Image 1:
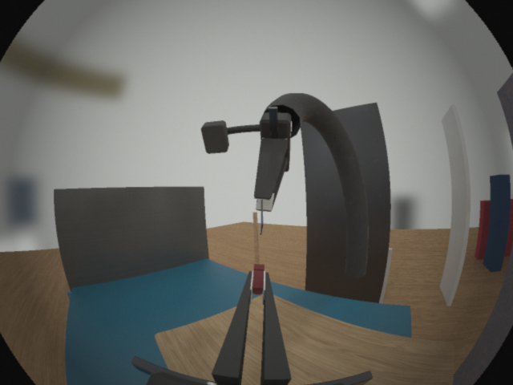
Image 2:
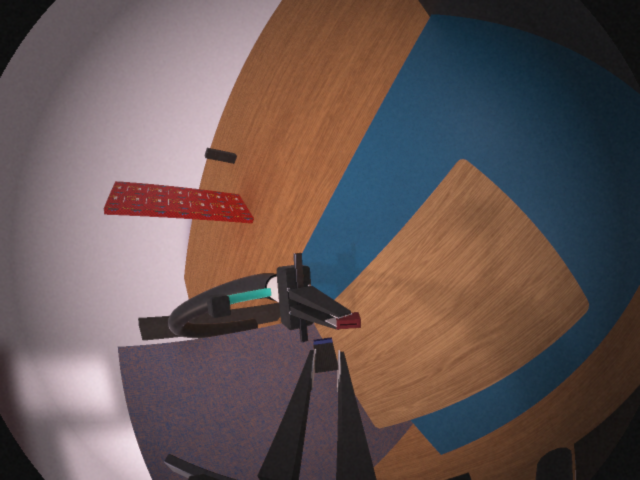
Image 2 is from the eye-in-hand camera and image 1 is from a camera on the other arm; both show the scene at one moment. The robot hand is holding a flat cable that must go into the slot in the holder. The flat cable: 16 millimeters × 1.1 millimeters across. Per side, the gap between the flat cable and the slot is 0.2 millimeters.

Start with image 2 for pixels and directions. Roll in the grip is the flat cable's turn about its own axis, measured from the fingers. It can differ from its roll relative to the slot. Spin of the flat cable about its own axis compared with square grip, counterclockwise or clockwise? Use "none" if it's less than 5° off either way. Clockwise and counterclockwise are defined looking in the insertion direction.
counterclockwise
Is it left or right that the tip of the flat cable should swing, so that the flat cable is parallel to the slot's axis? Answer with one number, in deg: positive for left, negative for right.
-6
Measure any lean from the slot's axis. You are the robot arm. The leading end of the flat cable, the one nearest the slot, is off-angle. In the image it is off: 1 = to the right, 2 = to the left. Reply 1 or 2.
2
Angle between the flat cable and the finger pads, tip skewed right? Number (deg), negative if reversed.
-6
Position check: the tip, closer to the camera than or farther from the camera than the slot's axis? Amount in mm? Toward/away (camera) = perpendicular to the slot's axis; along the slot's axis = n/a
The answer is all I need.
farther, 0.8 mm
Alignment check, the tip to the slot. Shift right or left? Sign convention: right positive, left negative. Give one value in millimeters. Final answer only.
24.4
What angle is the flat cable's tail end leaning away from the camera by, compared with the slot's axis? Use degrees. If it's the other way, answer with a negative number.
-2
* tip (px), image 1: [261, 230]
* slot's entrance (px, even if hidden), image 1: [259, 268]
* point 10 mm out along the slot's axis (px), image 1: [259, 258]
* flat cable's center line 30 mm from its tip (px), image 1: [261, 206]
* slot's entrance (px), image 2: [348, 324]
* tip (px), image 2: [322, 339]
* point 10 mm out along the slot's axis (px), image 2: [349, 328]
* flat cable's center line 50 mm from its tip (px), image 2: [326, 369]
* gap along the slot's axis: 28.7 mm
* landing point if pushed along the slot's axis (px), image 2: [323, 326]
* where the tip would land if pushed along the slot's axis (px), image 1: [260, 259]
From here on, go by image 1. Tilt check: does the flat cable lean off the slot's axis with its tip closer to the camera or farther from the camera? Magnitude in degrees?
closer, 6°
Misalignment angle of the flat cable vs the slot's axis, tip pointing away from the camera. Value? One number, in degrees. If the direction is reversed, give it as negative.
-6
